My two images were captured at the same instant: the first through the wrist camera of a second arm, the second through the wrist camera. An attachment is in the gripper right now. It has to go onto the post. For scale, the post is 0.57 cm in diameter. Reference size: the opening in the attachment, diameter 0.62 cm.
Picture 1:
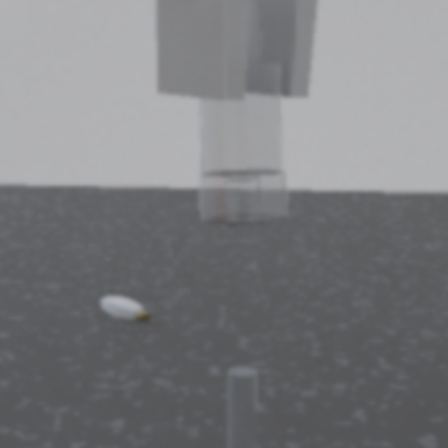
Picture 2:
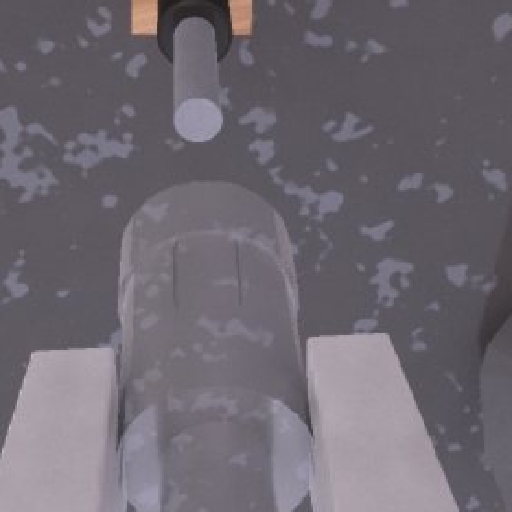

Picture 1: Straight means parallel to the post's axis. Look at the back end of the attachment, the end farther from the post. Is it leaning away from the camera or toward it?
Away
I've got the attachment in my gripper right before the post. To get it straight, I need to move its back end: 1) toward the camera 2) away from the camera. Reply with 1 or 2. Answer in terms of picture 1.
1
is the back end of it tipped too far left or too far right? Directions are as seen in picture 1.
left
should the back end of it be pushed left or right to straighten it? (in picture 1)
right
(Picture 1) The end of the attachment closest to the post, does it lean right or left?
It leans right.
